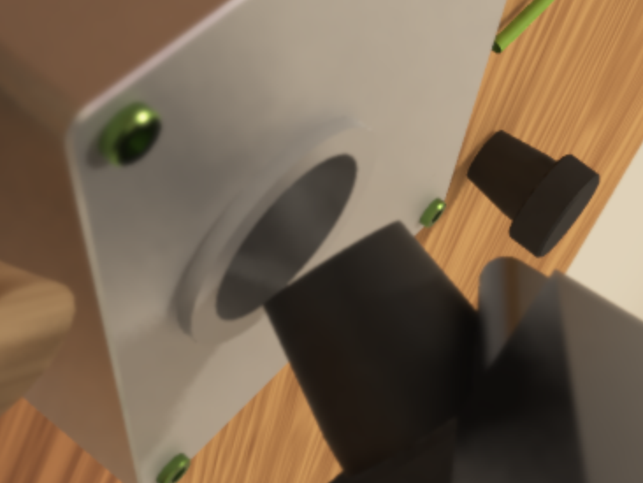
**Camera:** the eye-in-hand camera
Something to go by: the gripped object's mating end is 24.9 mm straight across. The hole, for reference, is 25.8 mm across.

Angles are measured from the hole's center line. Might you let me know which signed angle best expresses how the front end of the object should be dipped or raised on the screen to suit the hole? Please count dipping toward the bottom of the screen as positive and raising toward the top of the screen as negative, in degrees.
+19°
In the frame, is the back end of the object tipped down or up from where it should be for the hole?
down
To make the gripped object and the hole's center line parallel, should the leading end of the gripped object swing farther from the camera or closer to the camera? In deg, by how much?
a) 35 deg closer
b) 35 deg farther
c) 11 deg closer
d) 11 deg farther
d
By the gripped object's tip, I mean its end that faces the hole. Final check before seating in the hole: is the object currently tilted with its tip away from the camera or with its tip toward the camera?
It is tilted with its tip 11° toward the camera.
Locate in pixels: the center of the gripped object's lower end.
(332, 263)
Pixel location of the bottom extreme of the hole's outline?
(223, 319)
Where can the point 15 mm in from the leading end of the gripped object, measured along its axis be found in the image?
(397, 364)
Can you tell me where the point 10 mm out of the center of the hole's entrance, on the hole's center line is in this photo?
(350, 287)
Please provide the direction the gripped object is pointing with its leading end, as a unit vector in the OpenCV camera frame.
[-0.54, -0.84, -0.01]
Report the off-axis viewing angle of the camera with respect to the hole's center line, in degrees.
72
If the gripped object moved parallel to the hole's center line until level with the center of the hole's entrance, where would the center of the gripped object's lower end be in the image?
(297, 235)
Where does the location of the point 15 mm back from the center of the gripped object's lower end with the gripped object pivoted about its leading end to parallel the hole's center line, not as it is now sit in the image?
(425, 336)
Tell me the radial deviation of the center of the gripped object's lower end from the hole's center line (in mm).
1.9
